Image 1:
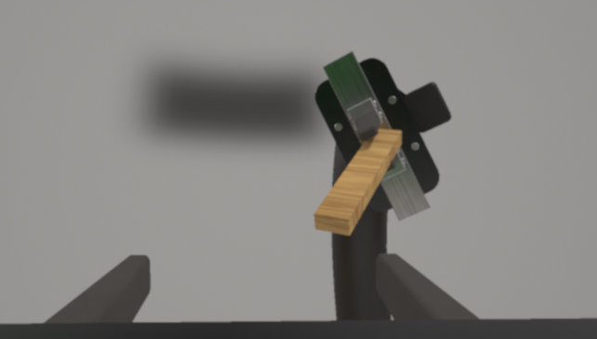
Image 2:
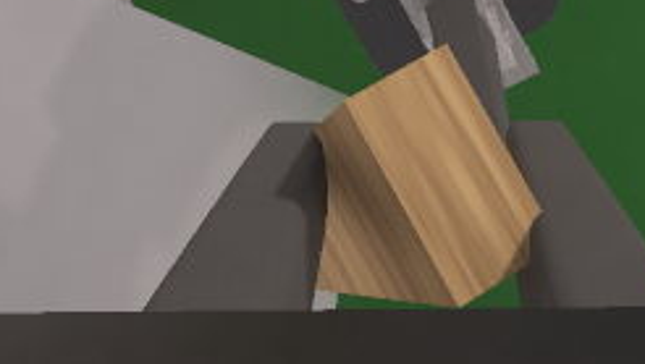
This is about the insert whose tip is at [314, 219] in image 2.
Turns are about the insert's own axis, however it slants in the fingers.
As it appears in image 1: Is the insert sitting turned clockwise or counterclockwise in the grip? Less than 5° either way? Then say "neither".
Clockwise

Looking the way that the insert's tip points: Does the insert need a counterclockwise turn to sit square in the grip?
No

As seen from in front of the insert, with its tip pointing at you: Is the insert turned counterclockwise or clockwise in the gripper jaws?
Clockwise

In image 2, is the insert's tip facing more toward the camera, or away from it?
Away

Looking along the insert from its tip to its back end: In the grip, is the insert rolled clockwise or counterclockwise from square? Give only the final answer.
Clockwise
